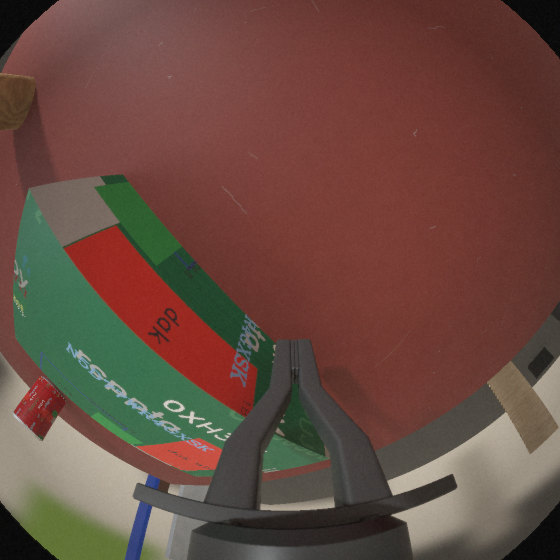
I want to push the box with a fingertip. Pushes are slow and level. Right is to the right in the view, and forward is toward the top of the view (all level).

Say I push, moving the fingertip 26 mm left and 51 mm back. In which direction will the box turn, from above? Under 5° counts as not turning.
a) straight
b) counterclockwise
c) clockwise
c

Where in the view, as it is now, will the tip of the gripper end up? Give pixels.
(250, 401)

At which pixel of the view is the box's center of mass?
(149, 377)

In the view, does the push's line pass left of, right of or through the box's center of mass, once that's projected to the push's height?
Right of it

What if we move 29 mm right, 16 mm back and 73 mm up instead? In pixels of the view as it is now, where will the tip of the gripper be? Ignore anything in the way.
(372, 497)

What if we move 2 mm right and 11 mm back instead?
(297, 362)

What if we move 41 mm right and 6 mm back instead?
(366, 352)
